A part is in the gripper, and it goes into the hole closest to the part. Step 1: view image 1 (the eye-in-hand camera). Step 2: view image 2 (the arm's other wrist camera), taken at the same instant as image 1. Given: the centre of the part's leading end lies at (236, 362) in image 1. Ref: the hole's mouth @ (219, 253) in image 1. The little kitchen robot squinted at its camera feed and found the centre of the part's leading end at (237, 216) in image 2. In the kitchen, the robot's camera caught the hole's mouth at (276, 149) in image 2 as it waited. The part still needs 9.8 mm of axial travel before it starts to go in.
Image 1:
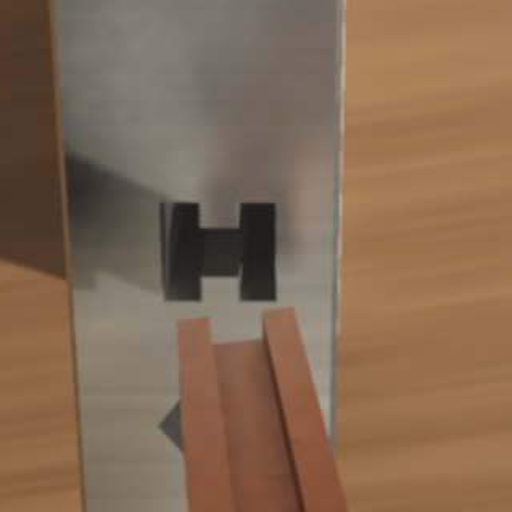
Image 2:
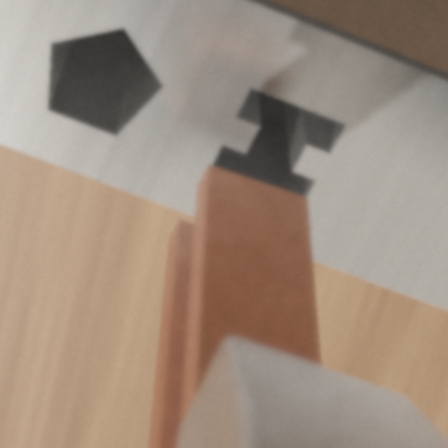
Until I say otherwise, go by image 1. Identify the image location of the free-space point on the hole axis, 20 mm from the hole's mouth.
(195, 422)

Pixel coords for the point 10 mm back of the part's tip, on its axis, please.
(251, 453)

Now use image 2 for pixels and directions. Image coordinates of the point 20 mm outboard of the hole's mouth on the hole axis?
(292, 291)

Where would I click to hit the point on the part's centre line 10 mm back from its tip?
(236, 314)

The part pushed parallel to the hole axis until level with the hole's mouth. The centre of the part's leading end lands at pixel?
(235, 154)

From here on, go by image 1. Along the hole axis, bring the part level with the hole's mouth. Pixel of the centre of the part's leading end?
(243, 286)

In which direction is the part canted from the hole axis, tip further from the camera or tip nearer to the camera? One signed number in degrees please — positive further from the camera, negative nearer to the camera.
4

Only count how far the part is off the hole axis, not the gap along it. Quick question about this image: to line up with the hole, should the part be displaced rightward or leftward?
It should be displaced leftward.

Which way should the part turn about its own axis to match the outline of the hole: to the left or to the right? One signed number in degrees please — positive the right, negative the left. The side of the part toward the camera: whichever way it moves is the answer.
1

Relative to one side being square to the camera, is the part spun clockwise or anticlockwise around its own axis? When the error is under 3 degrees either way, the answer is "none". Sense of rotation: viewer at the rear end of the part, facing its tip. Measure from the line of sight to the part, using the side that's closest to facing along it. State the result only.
Clockwise

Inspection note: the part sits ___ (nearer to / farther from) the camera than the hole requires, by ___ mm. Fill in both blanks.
Farther from, 3.1 mm

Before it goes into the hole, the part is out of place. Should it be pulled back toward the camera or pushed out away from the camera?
Pulled back

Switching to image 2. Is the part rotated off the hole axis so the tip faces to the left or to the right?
Right

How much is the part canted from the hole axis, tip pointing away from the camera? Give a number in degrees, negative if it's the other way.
-10

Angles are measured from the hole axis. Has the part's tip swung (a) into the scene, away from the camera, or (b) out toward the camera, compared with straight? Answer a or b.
b
